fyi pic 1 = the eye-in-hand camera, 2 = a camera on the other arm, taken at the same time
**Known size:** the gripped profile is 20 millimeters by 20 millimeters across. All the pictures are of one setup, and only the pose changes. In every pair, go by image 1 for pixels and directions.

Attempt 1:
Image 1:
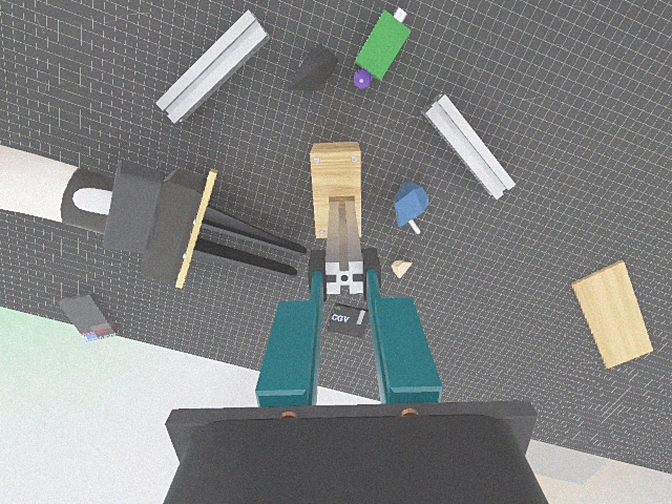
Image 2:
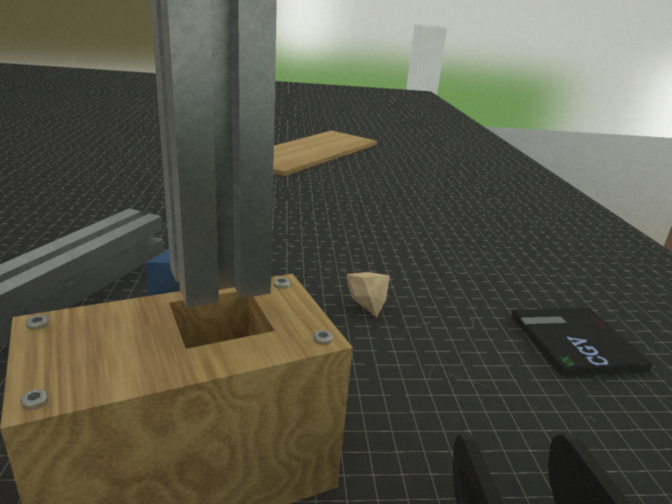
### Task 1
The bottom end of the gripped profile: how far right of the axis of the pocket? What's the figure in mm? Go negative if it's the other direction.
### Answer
0.0
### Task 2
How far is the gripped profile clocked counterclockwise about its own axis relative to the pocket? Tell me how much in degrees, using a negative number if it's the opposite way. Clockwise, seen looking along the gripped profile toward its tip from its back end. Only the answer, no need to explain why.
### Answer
0
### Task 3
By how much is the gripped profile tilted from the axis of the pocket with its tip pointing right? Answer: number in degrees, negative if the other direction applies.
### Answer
0
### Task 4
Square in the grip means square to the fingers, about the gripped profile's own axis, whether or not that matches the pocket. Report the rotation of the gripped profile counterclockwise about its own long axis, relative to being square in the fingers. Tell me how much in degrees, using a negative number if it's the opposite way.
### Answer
0

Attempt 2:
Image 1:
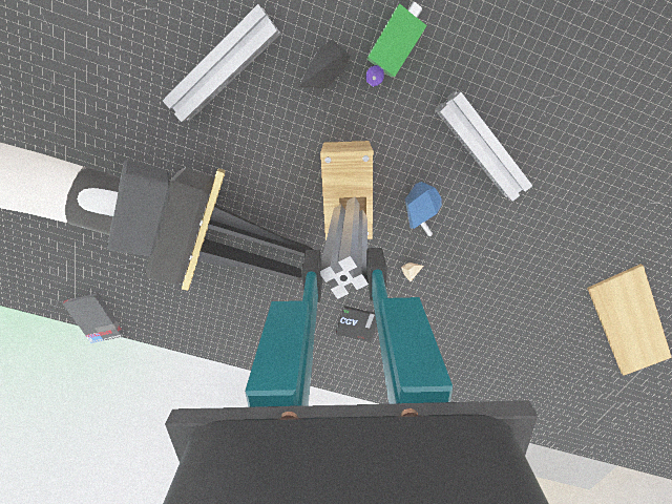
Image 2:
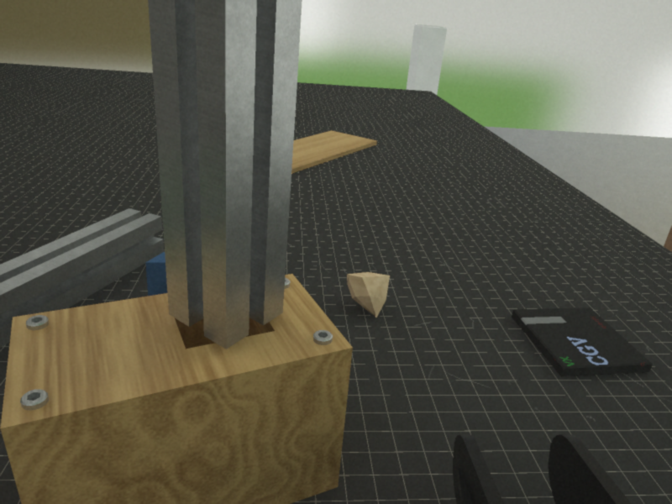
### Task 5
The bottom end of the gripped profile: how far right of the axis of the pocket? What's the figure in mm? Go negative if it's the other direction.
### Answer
-2.2
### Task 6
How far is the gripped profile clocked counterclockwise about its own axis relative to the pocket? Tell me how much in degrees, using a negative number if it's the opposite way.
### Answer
29
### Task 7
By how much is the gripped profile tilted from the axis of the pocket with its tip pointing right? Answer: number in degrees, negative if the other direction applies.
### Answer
3
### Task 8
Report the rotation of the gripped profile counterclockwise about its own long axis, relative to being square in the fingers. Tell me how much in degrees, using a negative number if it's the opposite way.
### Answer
29

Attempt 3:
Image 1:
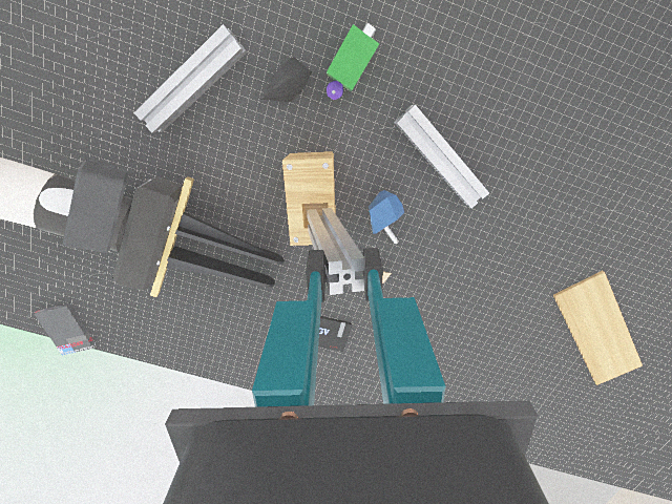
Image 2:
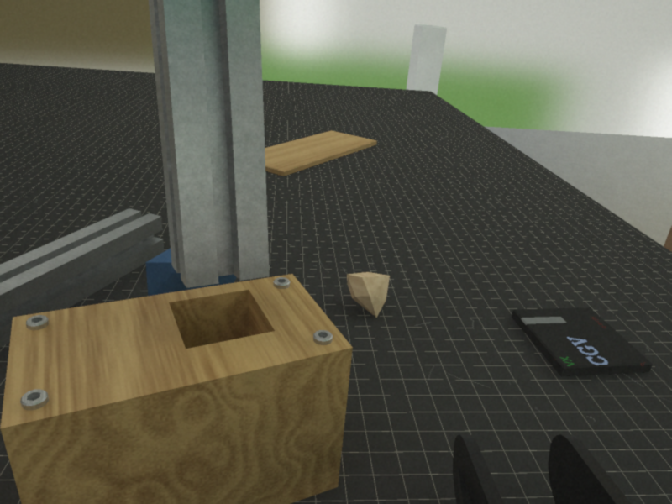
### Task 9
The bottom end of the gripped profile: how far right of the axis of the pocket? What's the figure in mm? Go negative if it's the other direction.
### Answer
4.1
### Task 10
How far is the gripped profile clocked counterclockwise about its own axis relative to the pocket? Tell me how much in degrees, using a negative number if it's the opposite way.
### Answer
0
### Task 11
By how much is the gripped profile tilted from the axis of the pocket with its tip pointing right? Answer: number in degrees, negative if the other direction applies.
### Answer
-11
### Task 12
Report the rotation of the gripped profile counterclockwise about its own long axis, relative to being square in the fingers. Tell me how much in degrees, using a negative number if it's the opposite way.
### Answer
0
